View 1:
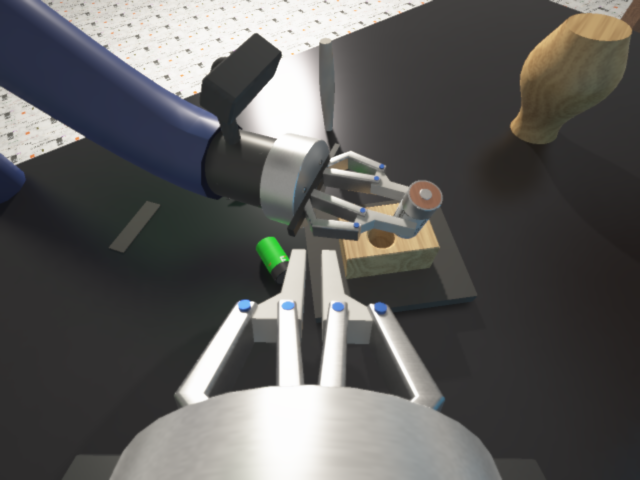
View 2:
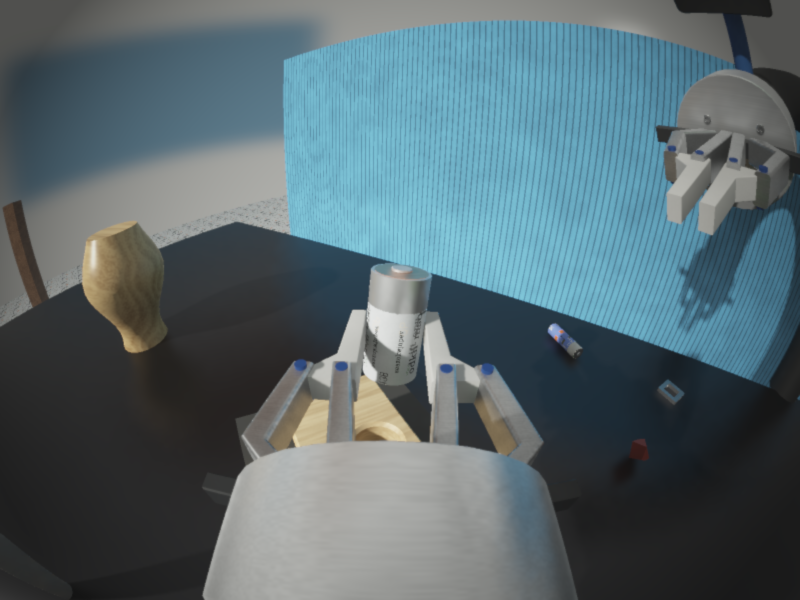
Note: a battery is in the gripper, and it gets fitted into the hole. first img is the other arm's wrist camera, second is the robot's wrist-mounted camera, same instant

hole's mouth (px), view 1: x=381, y=236
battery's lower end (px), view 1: x=404, y=225
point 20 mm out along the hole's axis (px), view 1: x=384, y=224
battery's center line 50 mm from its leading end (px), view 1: x=425, y=194
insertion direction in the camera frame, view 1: [0.05, 0.54, 0.84]
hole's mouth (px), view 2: x=377, y=443
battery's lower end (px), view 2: x=389, y=370
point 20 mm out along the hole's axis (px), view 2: x=376, y=419
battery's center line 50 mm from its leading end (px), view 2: x=401, y=270
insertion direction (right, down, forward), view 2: [-0.03, 0.87, 0.49]
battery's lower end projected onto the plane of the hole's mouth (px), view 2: x=389, y=417
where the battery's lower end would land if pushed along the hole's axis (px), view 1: x=398, y=246
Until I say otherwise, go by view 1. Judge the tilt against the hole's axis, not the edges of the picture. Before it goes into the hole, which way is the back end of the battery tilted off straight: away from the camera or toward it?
The back end is tilted 6° toward the camera.
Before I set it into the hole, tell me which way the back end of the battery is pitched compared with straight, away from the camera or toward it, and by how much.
Toward the camera by 6°
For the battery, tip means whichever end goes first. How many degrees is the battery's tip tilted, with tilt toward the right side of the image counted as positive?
-9°
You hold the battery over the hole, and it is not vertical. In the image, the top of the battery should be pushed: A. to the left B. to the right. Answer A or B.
A
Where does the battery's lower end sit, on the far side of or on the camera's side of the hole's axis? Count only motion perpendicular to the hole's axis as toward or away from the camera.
camera's side
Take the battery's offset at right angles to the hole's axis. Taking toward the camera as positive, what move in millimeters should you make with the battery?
-7 mm
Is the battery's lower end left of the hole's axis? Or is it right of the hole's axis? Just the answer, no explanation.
right
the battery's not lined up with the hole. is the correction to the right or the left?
to the left
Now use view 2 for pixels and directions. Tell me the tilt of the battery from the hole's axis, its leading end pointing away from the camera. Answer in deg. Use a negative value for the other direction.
-9
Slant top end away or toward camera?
toward
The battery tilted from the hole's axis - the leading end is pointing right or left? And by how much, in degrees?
left, 5°
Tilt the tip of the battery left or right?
Right
